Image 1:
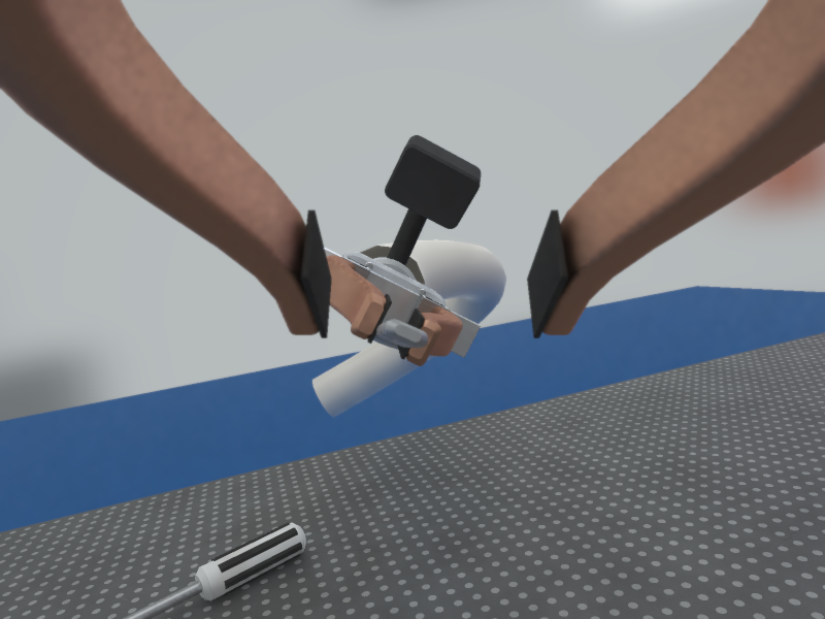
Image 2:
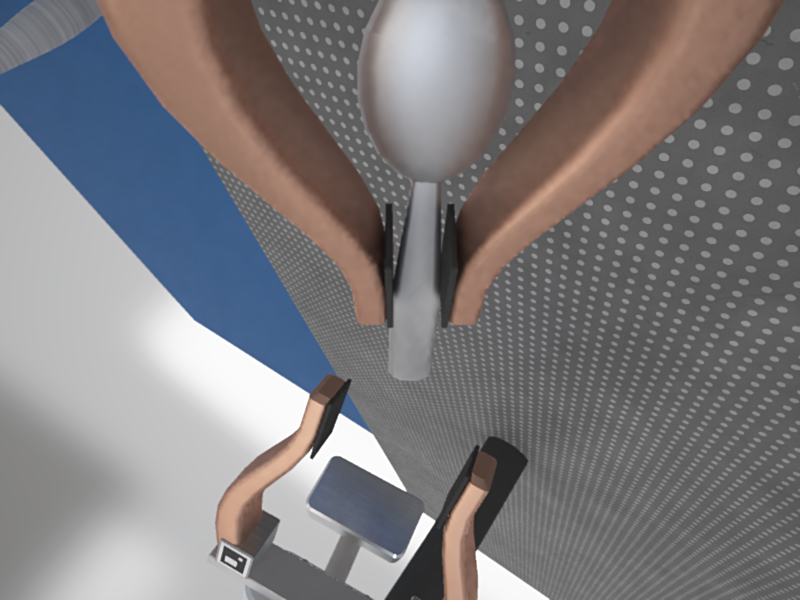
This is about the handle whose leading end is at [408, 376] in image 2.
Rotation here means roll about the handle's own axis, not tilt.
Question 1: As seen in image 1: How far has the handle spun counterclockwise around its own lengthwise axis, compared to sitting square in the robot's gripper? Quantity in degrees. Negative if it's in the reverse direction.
3

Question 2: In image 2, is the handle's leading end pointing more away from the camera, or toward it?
Away
